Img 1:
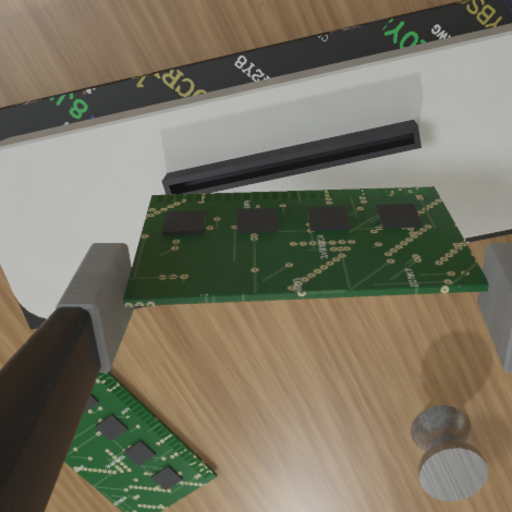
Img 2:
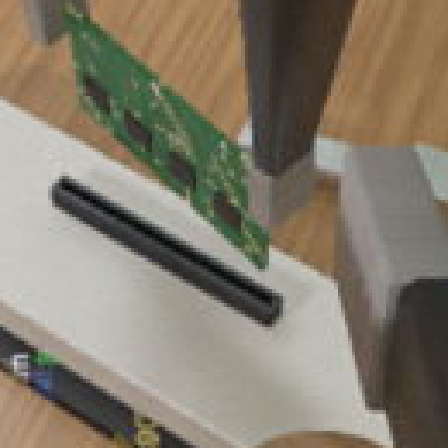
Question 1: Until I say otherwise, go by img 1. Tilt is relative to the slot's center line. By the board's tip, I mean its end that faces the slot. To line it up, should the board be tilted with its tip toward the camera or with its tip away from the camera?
Tilt it 7° with its tip away from the camera.

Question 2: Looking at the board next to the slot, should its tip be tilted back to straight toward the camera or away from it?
Its tip should be tilted back away from the camera.

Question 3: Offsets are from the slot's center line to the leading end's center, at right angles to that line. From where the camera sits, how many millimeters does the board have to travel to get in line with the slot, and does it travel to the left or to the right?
2 mm, to the left

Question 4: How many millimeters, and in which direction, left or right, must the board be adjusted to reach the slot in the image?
2 mm, left

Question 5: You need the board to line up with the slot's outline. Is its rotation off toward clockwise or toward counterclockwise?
It's off toward clockwise.

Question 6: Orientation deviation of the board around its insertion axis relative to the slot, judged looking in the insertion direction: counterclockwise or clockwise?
clockwise

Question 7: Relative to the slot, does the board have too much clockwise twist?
Yes.

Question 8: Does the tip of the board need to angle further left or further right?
Further right

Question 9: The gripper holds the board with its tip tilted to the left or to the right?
The tip is tilted to the left.
